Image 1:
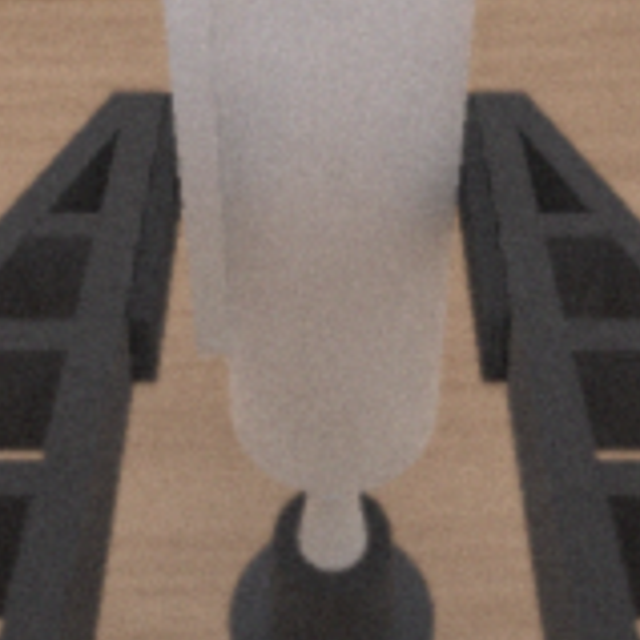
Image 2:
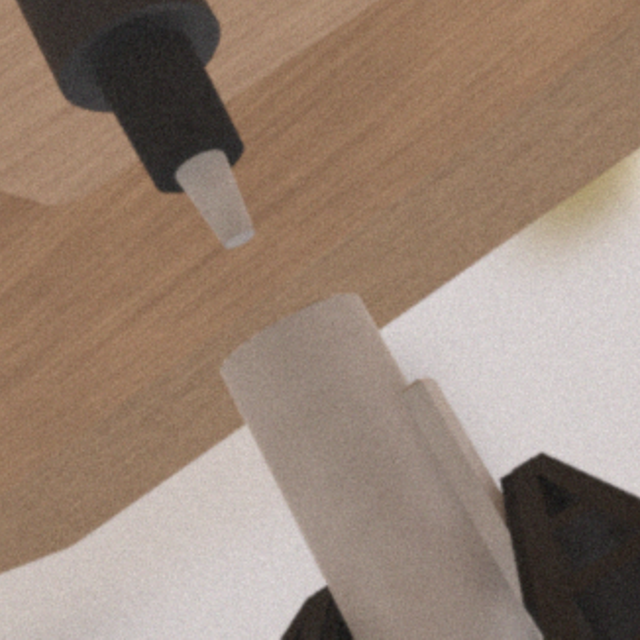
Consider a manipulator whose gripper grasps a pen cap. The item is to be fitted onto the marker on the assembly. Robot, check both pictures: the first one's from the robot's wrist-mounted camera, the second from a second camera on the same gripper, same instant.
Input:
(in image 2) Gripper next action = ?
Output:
It's lined up and straight, so slide it straight on.
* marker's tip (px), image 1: (333, 480)
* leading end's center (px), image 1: (334, 404)
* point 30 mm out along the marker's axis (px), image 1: (335, 266)
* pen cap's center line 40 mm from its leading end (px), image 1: (338, 54)
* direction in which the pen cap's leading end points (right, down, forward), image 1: [0.00, 0.71, 0.70]
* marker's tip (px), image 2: (240, 239)
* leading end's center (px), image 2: (290, 332)
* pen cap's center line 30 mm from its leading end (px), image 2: (435, 602)
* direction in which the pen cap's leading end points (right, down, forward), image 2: [-0.51, -0.81, 0.30]
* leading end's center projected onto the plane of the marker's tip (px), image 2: (240, 239)
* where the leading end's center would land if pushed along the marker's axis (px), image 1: (333, 480)
